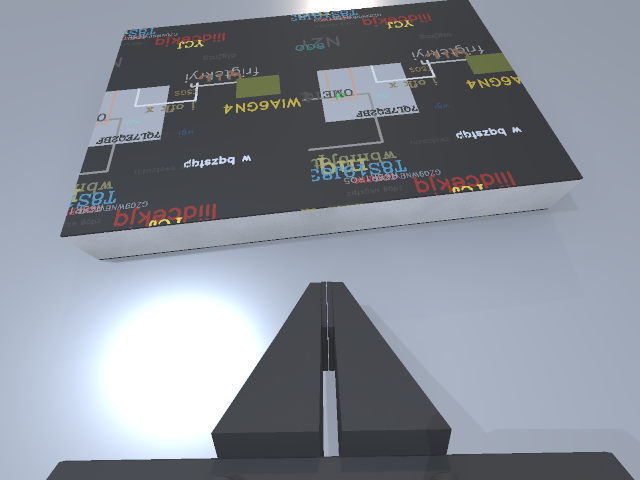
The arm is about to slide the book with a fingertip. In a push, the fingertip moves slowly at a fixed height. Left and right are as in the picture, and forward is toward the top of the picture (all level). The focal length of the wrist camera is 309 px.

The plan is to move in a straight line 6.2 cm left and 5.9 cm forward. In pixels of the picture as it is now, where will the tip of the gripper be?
(188, 174)

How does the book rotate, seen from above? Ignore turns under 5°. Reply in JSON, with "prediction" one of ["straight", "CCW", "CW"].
{"prediction": "CW"}

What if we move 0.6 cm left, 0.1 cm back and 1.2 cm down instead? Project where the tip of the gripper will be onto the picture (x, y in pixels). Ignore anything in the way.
(311, 313)

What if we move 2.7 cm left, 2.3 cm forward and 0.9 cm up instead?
(254, 235)

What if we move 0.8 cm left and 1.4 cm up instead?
(300, 289)

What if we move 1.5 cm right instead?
(369, 301)
